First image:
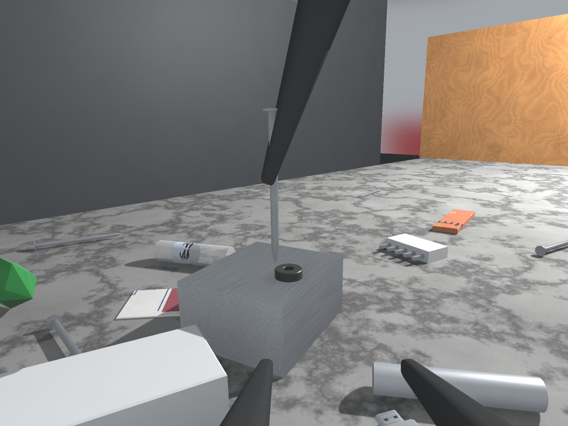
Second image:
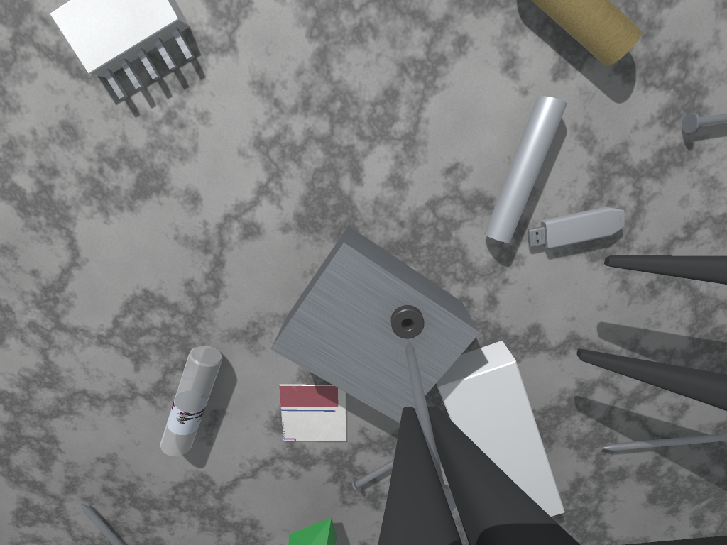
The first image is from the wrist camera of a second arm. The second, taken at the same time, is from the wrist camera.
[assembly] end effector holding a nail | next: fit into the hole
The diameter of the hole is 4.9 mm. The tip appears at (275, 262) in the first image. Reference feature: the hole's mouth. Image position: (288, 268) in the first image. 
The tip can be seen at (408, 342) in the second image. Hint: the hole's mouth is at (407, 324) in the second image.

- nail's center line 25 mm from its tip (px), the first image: (274, 209)
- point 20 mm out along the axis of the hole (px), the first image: (288, 226)
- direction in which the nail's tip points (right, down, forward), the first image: [0.01, 0.97, 0.24]
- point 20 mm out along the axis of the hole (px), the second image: (413, 351)
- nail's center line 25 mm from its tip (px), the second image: (416, 381)
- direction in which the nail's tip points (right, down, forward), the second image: [0.00, -0.31, 0.95]
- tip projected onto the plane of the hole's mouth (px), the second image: (407, 338)
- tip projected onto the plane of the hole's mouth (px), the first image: (275, 269)
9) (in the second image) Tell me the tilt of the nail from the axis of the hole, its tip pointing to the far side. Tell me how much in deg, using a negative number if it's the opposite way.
0
